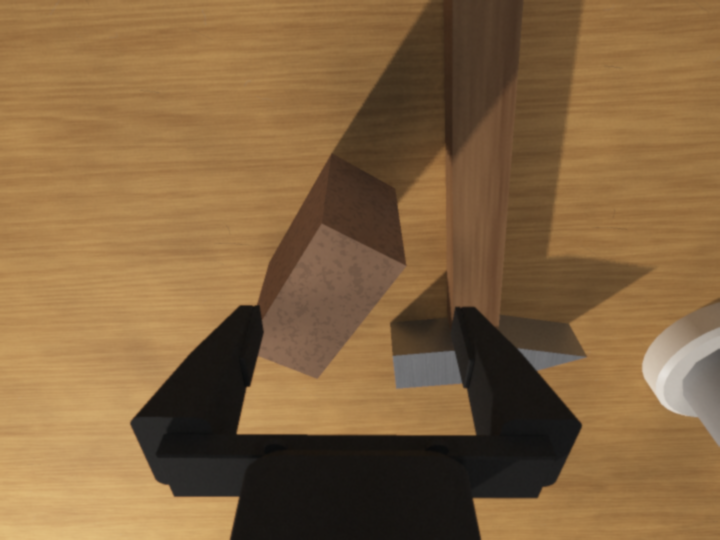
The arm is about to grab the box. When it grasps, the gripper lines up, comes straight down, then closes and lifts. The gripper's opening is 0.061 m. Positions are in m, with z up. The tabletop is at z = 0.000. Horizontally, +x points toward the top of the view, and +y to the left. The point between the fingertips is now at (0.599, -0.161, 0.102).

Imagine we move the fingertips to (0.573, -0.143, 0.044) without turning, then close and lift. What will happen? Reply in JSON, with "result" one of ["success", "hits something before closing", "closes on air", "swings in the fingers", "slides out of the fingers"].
{"result": "success"}

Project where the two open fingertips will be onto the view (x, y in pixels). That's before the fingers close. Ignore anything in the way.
(254, 276) and (387, 277)

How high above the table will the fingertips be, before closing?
0.044 m
